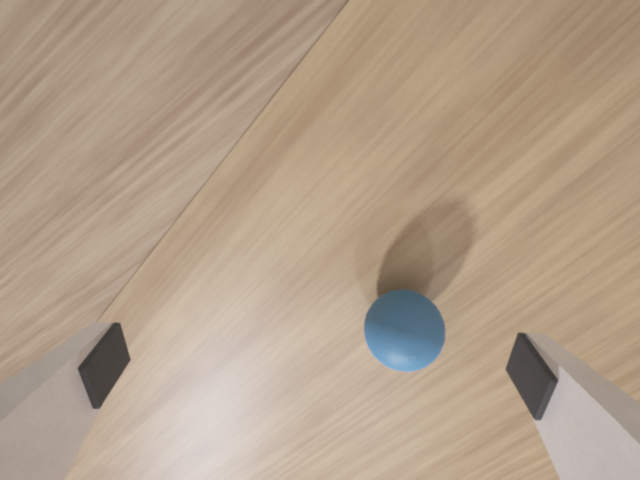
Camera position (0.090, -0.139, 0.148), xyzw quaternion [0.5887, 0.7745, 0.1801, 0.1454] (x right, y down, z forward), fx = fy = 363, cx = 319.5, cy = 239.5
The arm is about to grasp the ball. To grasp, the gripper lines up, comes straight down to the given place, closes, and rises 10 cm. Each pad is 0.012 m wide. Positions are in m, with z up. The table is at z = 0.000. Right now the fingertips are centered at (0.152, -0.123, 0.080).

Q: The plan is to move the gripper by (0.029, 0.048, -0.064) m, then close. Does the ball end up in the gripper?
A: Yes.

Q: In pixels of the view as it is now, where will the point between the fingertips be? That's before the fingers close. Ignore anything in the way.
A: (406, 313)

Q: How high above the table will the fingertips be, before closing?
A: 0.016 m
